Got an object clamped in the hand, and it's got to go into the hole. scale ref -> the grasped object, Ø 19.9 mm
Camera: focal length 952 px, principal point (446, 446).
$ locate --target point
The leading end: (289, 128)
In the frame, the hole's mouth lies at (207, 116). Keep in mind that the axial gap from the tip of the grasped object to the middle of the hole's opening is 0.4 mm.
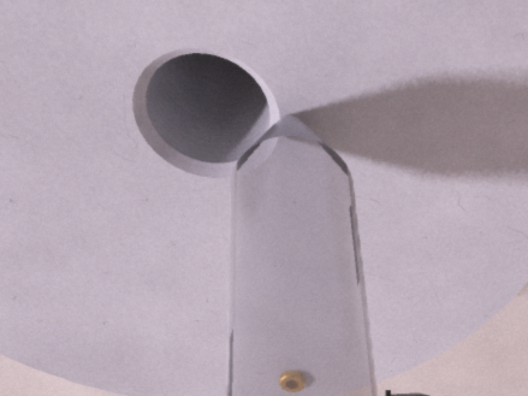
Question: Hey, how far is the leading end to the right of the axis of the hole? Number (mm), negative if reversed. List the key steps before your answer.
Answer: Leading end at (289, 128), hole at (207, 116)
Gap along the axis ≈ 0.4 mm
Pushed straight in, it lands at (289, 127)
Its miss has a component of 83.2 px right
Scale that way ≈ 5.95 px/mm
Offset = 83.2 / 5.95 = 14.0 mm
Answer: 14.0
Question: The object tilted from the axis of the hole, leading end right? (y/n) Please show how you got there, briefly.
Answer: Leading end at (289, 128)
50 mm back along its center line: (299, 325)
If it were straight, that would be at (267, 327)
The difference has a component of 30.2 px right
At about 7.15 px/mm, that's 30.2 / 7.15 = 4.2 mm
Its back end leans asin(4.2 / 50) = 5° that way, so its leading end points left
Answer: no
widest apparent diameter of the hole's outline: 129 px
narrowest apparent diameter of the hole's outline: 105 px
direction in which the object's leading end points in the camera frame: [-0.13, -0.77, 0.63]
